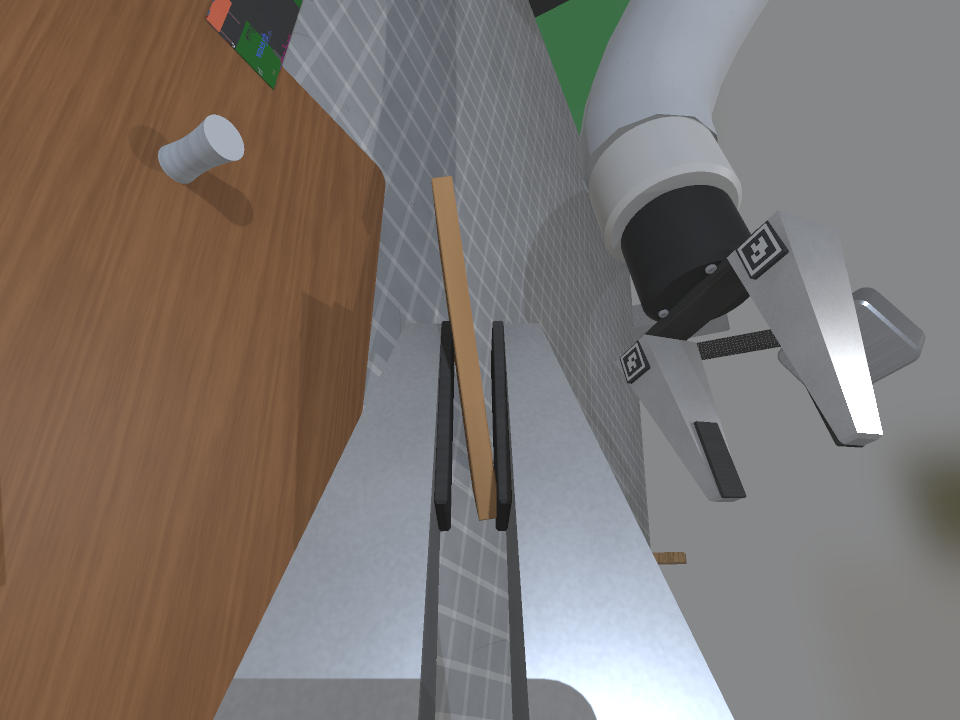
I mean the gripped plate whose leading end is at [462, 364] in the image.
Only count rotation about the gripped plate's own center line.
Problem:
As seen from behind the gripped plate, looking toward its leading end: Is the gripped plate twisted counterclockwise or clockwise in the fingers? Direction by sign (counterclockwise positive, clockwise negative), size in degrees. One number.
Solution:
8
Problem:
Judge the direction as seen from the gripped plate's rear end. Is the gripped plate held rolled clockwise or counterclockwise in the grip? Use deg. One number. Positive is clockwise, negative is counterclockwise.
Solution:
-8
